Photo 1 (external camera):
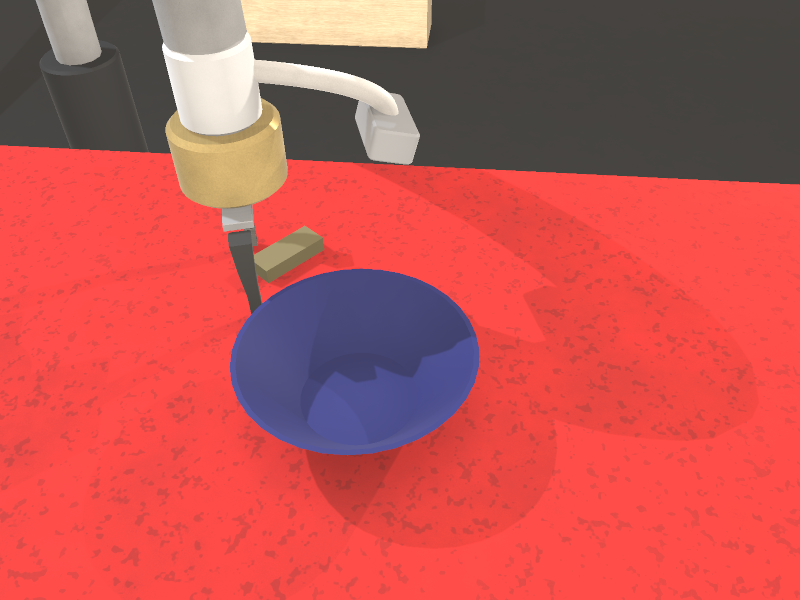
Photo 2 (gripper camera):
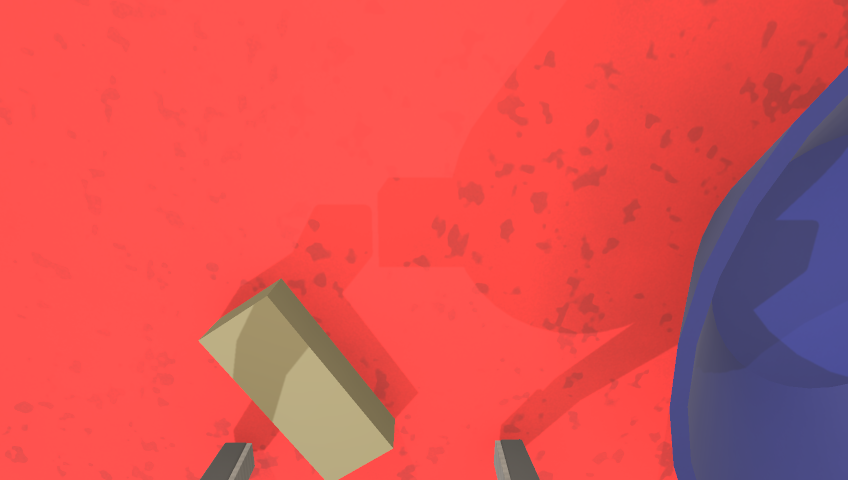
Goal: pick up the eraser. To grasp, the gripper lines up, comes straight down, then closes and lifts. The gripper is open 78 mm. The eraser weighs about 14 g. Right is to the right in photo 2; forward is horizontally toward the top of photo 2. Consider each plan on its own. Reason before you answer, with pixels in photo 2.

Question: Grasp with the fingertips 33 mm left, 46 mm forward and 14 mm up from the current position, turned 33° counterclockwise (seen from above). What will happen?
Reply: Open fingertips: (127, 420) and (359, 273)
Their height above the table: 17 mm
Way in: clear.
Between the pads: nothing. They close 4 mm short of it.
Answer: The fingers miss it, and close on air.

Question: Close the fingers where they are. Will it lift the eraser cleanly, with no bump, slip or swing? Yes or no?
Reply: Open fingertips: (253, 454) and (494, 451)
Their height above the table: 3 mm
Way in: clear.
The fingers overlap it by 10 mm from their tips.
They meet a corner or a slope.
That's too steep for friction to hold.
Answer: No
